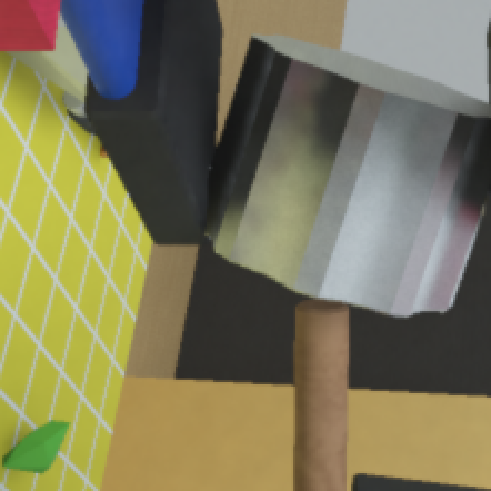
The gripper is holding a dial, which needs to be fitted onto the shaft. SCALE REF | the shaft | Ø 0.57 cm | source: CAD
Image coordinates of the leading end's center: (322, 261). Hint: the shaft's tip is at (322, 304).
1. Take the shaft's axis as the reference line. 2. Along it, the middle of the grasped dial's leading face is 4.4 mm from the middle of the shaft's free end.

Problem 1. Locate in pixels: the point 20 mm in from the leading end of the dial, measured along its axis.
(380, 85)
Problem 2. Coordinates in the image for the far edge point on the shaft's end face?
(322, 298)
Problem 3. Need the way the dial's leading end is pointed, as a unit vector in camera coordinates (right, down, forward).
[-0.31, 0.94, 0.14]
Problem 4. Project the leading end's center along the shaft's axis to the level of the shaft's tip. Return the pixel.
(322, 301)
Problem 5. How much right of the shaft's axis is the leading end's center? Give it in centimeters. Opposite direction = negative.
0.00
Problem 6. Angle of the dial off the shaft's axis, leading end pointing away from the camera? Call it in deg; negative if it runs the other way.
4.2
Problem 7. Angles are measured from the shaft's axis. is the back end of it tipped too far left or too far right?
right
